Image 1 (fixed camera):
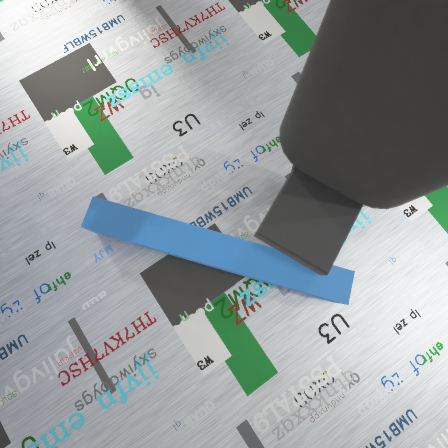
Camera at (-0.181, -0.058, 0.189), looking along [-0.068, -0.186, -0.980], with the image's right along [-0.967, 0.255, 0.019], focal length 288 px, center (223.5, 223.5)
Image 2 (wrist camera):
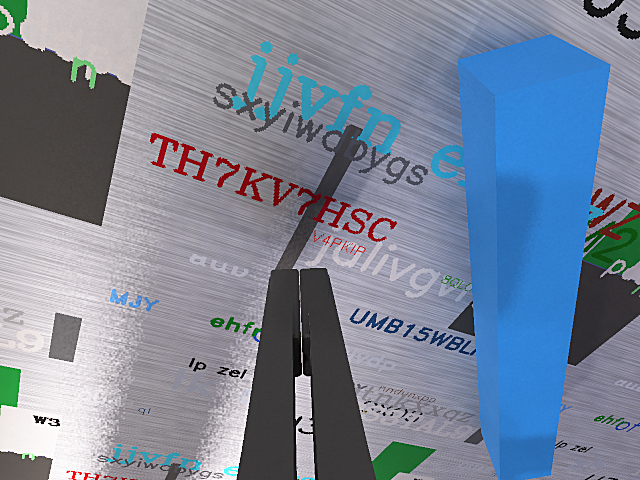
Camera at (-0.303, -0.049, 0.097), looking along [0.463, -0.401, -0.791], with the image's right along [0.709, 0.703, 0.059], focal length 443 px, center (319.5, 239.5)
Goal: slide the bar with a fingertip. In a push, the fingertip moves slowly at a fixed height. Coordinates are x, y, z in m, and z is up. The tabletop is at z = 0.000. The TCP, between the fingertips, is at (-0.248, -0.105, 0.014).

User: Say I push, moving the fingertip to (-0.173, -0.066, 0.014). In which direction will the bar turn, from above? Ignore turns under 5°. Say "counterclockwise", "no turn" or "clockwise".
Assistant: clockwise

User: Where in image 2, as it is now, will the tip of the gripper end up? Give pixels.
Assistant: (573, 337)
